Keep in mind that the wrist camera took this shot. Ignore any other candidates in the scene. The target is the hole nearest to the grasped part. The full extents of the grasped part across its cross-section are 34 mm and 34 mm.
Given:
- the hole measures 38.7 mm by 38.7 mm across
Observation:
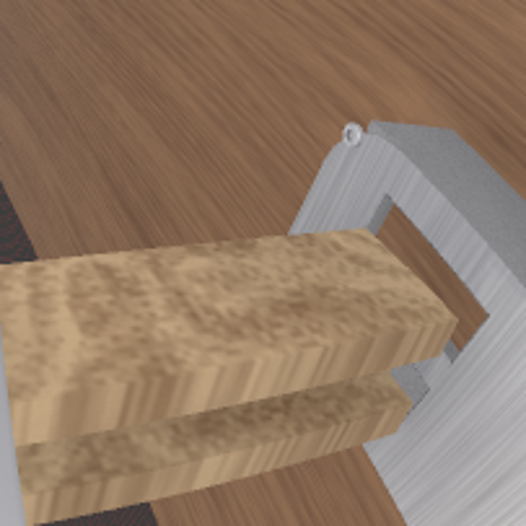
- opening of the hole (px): [392, 312]
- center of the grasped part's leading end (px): [387, 329]
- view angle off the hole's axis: 40 deg
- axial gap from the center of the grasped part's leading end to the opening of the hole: 2.0 mm
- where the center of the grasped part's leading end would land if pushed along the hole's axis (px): [392, 328]
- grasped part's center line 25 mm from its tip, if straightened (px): [314, 343]

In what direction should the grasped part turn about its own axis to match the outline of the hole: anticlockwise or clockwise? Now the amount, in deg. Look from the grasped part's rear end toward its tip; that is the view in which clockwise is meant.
clockwise, 8 deg

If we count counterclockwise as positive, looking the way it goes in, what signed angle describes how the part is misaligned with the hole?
8°

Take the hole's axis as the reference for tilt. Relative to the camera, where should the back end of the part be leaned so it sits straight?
Toward the camera

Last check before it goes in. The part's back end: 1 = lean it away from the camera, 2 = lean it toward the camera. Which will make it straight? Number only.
2

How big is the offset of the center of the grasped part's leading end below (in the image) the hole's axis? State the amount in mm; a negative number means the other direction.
3.7
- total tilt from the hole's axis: 5 deg
